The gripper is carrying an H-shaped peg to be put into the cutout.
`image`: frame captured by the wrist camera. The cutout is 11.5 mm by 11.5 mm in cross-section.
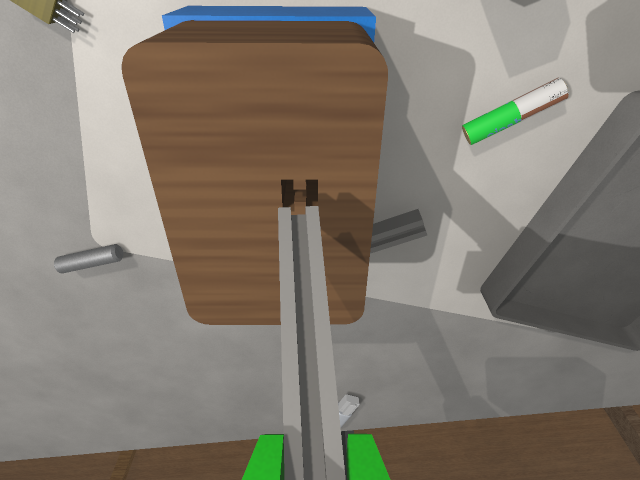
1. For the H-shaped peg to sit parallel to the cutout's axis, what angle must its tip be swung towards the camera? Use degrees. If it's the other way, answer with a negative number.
-19
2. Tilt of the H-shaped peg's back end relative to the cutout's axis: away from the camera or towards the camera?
Away
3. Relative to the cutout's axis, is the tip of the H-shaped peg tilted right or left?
Left
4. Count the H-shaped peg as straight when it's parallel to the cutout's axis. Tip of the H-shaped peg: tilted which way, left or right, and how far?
6° to the left
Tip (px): (298, 219)
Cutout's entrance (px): (299, 195)
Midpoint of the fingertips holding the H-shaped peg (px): (316, 444)
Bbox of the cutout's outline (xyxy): [281, 179, 318, 211]
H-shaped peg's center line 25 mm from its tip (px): (303, 297)
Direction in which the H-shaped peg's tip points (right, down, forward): [-0.08, -0.82, 0.57]
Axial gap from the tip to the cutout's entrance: 13.6 mm
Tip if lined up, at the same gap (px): (298, 219)
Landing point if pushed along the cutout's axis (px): (300, 195)
